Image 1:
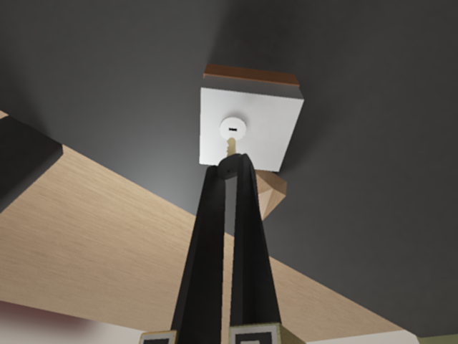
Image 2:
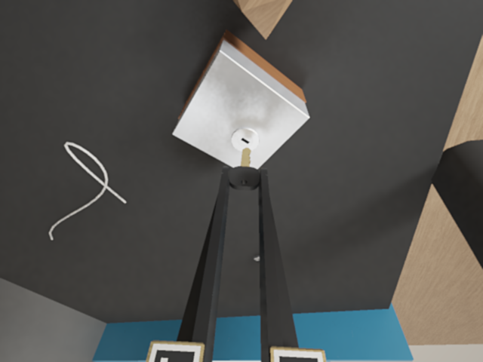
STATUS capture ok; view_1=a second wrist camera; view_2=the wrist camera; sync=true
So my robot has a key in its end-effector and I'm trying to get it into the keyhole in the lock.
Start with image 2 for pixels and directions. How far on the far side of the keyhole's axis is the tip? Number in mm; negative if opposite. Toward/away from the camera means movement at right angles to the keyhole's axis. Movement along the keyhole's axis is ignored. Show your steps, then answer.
Image 2: tip at x=247, y=148, keyhole at x=245, y=140
Image 1: tip at x=231, y=138, keyhole at x=232, y=129
Let g be the gap along the axis, d the offset away from image 2's camera, and s the offset to the right in image 2
s ≈ 1.7 mm
In image 2 it looks 6.1 mm out along the axis: 0.56 g + 0.83 d - 0.01 s = 6.1
In image 1 it looks 7.4 mm out along the axis: 0.54 g - 0.74 d + 0.41 s = 7.4
Solving: g = 11.7 mm, d = -0.5 mm
Answer: -0.5
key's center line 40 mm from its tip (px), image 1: x=231, y=172
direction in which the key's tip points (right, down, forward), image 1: [0.01, -0.69, 0.73]
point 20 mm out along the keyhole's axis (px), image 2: x=244, y=156
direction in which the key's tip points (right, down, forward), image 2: [0.07, -0.68, 0.73]
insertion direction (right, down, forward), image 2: [0.04, -0.70, 0.72]
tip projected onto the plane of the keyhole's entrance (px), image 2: x=247, y=140
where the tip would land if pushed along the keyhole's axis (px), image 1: x=231, y=130
